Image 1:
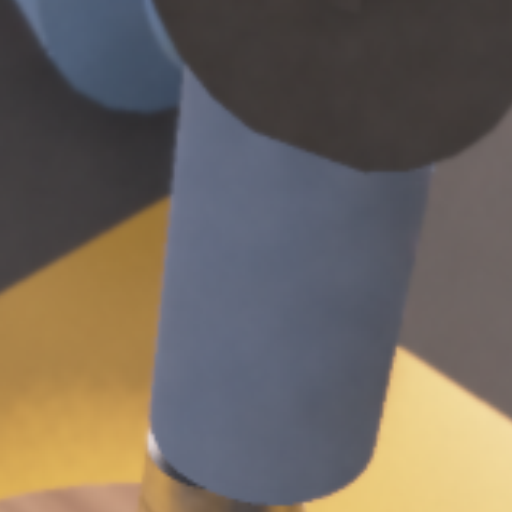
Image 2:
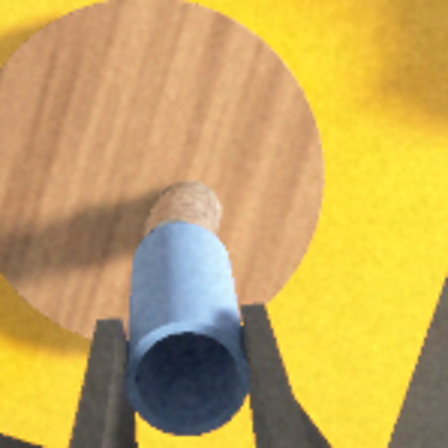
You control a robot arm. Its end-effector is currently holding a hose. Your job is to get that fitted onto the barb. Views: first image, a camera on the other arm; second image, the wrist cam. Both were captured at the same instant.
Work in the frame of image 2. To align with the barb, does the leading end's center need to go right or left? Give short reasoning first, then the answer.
Leading end at x=180, y=268, barb at x=174, y=248
Gap along the axis ≈ 1.3 mm
Pushed straight on, it lands at x=181, y=266
Its miss has a component of 6.9 px right
Scale that way ≈ 7.25 px/mm
Offset = 6.9 / 7.25 = 1.0 mm
Answer: Left
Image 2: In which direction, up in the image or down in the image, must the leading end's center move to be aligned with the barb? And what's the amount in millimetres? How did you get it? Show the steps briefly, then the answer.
Leading end at x=180, y=268, barb at x=174, y=248
Gap along the axis ≈ 1.3 mm
Pushed straight on, it lands at x=181, y=266
Its miss has a component of 18.1 px down in the image
Scale that way ≈ 7.07 px/mm
Offset = 18.1 / 7.07 = 2.6 mm
Answer: Up, 2.6 mm
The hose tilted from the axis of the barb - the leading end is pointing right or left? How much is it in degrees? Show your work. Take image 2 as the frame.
Leading end at x=180, y=268
30 mm back along its center line: x=185, y=354
If it were straight, that would be at x=162, y=327
The difference has a component of 23.7 px right
At about 8.9 px/mm, that's 23.7 / 8.9 = 2.7 mm
Its tail end leans asin(2.7 / 30) = 5° that way, so its leading end points left
Answer: Left, 5°
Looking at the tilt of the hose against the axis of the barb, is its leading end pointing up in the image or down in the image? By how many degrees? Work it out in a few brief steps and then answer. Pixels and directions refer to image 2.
Leading end at x=180, y=268
30 mm back along its center line: x=185, y=354
If it were straight, that would be at x=162, y=327
The difference has a component of 26.8 px down in the image
At about 8.58 px/mm, that's 26.8 / 8.58 = 3.1 mm
Its tail end leans asin(3.1 / 30) = 6° that way, so its leading end points up in the image
Answer: Up, 6°
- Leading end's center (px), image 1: x=263, y=427
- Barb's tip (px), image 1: x=218, y=439
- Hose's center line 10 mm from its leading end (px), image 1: x=284, y=292
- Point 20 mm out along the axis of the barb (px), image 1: x=204, y=159
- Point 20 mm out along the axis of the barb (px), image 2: x=162, y=281
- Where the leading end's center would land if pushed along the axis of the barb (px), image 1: x=263, y=444
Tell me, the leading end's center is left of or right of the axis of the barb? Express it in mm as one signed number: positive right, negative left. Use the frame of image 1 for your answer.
2.7
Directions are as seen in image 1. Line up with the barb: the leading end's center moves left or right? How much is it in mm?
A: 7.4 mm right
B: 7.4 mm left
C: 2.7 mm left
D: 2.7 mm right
C
